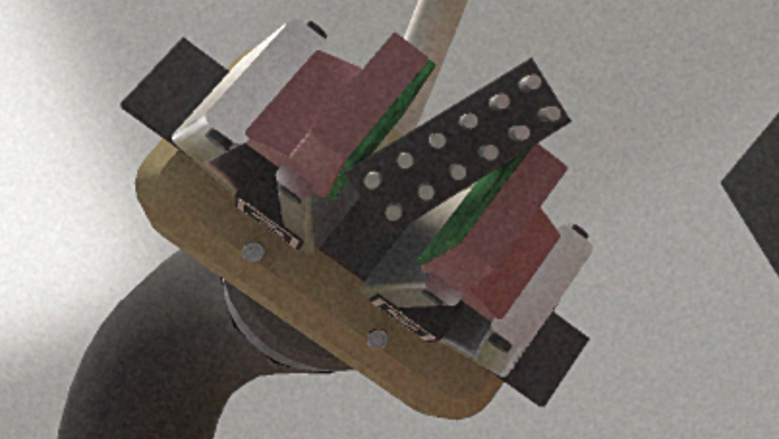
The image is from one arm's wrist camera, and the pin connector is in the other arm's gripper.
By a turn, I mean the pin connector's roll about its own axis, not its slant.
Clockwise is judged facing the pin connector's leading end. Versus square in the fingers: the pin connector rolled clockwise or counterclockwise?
Clockwise
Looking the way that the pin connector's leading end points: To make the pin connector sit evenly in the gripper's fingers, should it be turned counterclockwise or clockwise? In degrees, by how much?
Clockwise, 20°
